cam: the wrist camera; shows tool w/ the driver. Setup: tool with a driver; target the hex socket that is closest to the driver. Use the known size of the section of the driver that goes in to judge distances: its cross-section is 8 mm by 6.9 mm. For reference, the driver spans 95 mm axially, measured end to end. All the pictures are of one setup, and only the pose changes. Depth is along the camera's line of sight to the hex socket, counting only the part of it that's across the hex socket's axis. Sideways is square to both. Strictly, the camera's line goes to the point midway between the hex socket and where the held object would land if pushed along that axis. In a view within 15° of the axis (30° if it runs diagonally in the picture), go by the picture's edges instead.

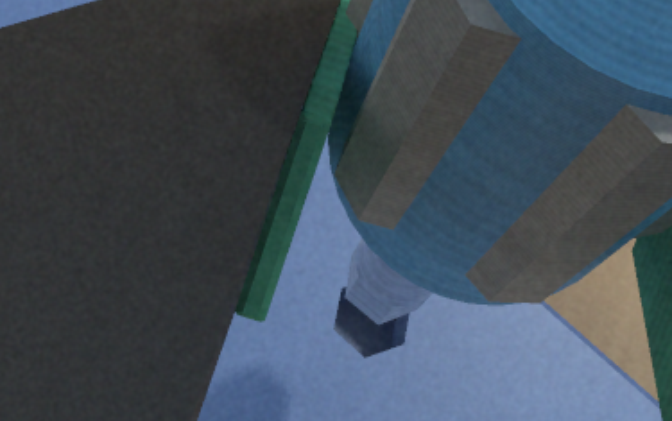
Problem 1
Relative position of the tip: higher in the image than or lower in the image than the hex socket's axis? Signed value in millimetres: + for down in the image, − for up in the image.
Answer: 1.7
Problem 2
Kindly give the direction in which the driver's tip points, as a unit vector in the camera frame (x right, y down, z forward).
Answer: [-0.21, 0.42, 0.88]
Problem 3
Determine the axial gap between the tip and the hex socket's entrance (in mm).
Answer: 22.2

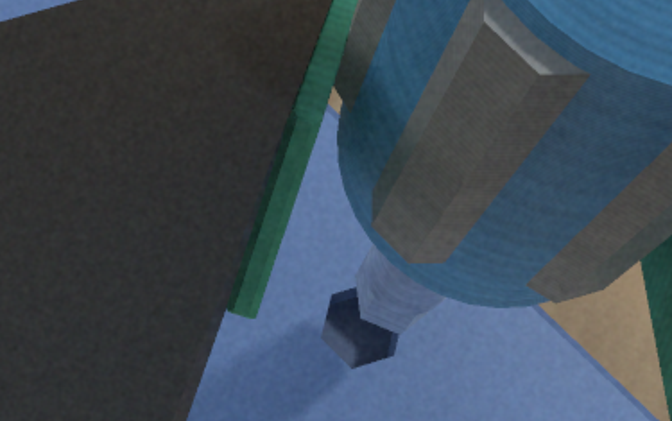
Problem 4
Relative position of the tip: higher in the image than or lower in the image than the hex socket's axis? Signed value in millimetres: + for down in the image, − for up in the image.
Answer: -1.2
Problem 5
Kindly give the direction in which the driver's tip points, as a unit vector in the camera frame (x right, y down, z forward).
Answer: [-0.21, 0.43, 0.88]
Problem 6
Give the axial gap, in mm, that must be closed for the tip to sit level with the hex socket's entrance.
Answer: Unclear when looking along the axis: roughly 8 to 27 mm. A look from the side would help.

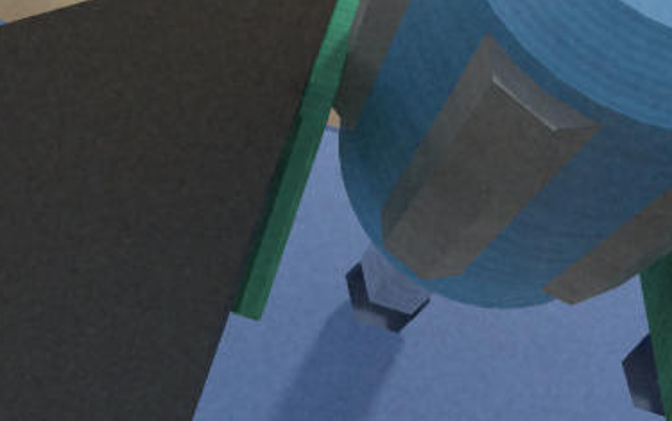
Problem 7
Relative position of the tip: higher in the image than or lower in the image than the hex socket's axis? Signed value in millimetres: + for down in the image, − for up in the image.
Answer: 0.0
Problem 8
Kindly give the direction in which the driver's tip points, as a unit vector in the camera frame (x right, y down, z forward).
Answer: [-0.20, 0.40, 0.90]
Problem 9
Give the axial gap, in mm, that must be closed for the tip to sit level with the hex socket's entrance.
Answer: Unclear when looking along the axis: roughly 2 to 19 mm. A look from the side would help.

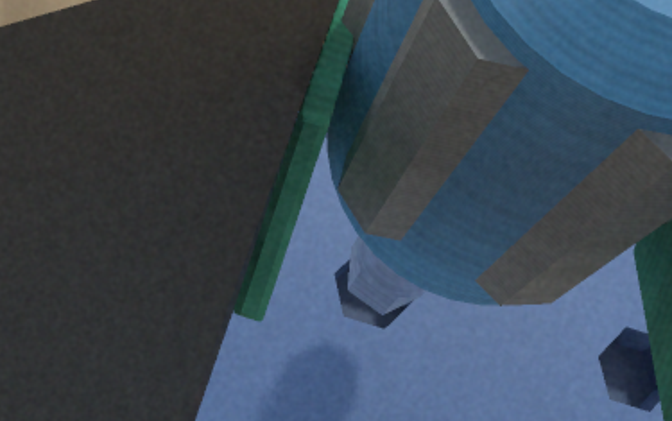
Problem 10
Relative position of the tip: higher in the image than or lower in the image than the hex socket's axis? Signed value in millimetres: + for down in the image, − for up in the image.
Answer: 1.6
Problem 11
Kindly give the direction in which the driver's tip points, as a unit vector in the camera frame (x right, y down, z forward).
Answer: [-0.21, 0.40, 0.89]
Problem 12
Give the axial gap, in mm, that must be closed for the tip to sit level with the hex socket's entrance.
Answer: Unclear when looking along the axis: roughly 9 to 27 mm. A look from the side would help.

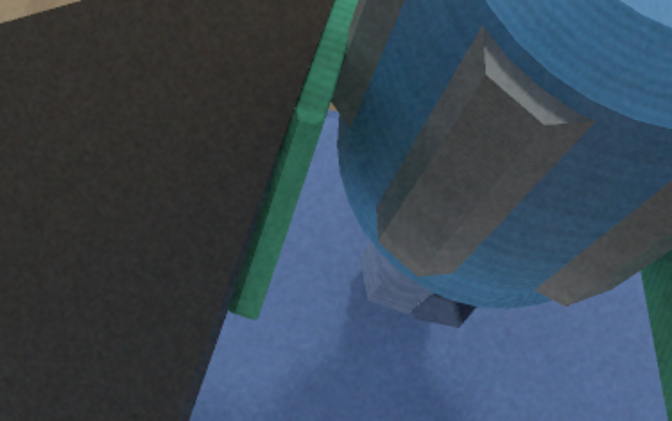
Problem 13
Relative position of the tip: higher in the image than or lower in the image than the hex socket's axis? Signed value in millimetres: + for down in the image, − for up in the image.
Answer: -0.8
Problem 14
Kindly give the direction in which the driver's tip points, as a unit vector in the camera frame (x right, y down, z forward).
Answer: [-0.20, 0.40, 0.90]
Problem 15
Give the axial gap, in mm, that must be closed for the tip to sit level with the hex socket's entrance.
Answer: Unclear when looking along the axis: roughly 0 to 13 mm. A look from the side would help.

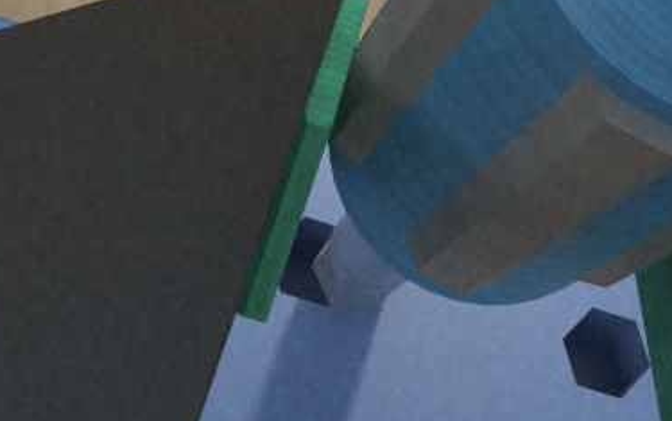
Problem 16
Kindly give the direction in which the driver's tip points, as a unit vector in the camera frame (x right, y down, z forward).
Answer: [-0.27, 0.39, 0.88]
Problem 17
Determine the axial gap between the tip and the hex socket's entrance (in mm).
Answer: 0.6

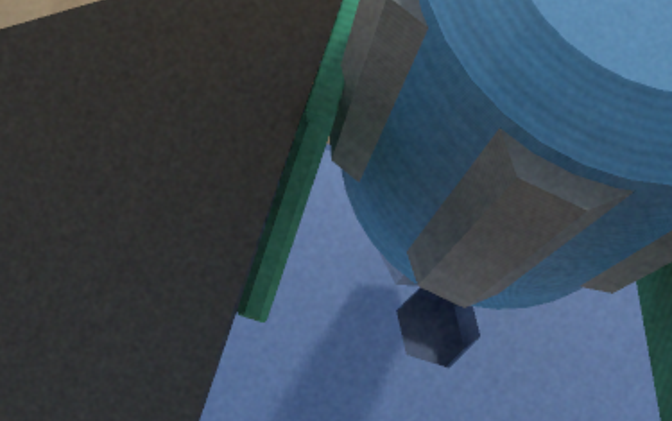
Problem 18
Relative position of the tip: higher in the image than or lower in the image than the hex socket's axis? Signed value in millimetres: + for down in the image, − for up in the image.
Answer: -5.3
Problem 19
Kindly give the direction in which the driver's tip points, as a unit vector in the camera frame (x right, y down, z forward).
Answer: [-0.17, 0.36, 0.92]
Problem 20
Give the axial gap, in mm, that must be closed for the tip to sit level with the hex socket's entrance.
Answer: Unclear when looking along the axis: roughly 4 to 21 mm. A look from the side would help.

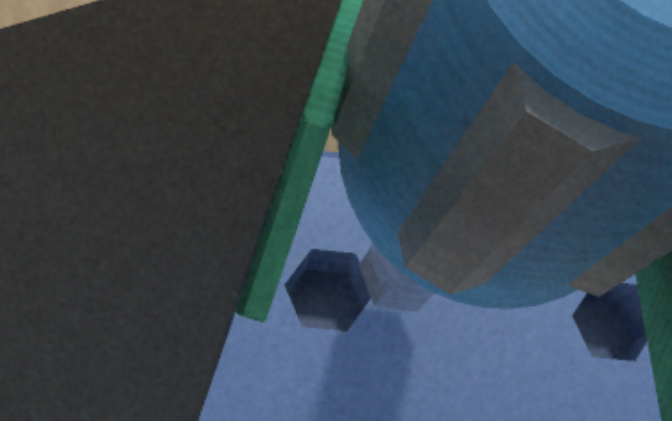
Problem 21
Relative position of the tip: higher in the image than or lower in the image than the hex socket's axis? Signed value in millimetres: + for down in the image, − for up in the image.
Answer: 0.2
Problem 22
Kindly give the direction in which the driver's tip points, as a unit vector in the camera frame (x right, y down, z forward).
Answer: [-0.20, 0.40, 0.90]
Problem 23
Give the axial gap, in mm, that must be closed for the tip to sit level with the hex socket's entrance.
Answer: Unclear when looking along the axis: roughly 2 to 20 mm. A look from the side would help.
